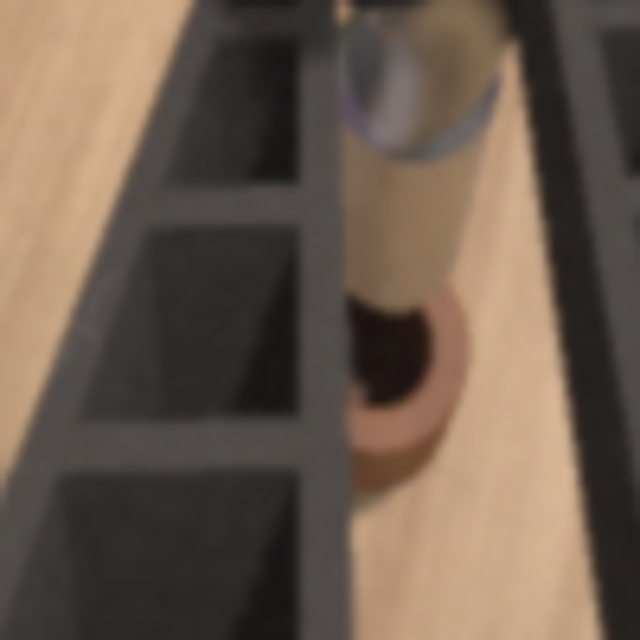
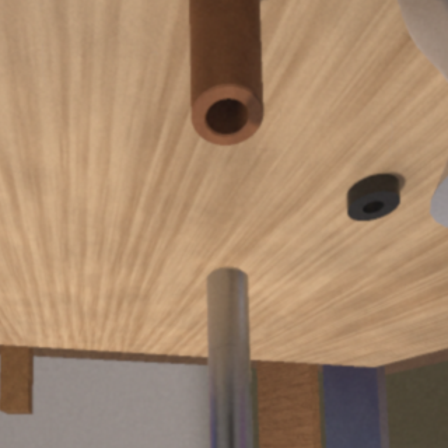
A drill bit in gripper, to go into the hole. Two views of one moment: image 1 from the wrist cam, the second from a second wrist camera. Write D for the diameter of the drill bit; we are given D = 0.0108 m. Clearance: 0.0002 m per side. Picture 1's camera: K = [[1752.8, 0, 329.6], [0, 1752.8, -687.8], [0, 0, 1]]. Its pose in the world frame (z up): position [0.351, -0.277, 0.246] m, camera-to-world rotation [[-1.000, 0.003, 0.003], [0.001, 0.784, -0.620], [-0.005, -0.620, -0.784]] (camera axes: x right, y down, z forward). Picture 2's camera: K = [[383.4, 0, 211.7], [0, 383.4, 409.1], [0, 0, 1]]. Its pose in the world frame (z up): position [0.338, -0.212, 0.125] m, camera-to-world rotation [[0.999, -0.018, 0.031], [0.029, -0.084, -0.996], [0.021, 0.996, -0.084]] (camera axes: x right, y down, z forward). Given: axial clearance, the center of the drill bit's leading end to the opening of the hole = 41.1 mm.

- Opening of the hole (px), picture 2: x=227, y=118
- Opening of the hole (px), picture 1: x=377, y=344
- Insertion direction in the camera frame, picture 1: [0.00, 0.62, 0.78]
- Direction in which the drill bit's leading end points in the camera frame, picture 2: [-0.02, -1.00, 0.08]

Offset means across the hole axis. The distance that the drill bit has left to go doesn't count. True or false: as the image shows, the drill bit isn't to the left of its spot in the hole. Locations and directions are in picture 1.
True

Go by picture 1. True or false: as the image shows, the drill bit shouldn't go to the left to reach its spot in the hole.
False
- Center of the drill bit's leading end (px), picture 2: x=227, y=274
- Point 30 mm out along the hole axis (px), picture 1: x=383, y=290
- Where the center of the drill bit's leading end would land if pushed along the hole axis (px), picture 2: x=223, y=125
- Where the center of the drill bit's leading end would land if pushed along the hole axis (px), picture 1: x=385, y=322
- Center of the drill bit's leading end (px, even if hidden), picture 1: x=395, y=239
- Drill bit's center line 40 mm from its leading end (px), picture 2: x=230, y=429
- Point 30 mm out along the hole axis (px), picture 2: x=230, y=228
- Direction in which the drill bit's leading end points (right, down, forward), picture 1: [0.00, 0.63, 0.78]

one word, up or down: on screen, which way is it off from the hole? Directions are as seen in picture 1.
up

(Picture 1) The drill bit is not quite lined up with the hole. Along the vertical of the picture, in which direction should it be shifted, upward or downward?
Downward

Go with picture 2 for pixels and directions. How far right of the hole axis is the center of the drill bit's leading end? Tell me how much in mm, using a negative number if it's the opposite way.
-1
